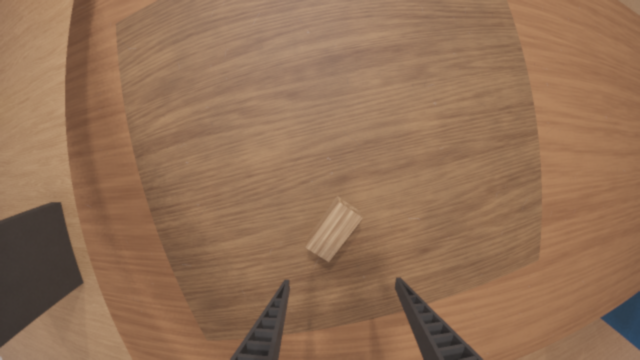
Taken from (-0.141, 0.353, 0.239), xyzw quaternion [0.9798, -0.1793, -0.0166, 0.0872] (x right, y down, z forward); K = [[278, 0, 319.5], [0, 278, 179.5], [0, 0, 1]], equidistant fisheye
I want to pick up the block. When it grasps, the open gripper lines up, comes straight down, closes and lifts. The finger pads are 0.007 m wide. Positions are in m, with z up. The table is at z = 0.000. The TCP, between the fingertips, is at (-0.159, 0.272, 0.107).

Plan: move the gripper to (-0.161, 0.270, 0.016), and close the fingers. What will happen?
It's held firmly, and lifts cleanly.

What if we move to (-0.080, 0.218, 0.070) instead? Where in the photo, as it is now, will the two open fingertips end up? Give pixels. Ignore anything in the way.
(423, 279) and (489, 271)

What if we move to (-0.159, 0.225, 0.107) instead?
(319, 341) and (411, 336)

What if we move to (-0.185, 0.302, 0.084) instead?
(236, 236) and (332, 237)

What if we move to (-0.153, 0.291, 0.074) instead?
(291, 230) and (383, 230)
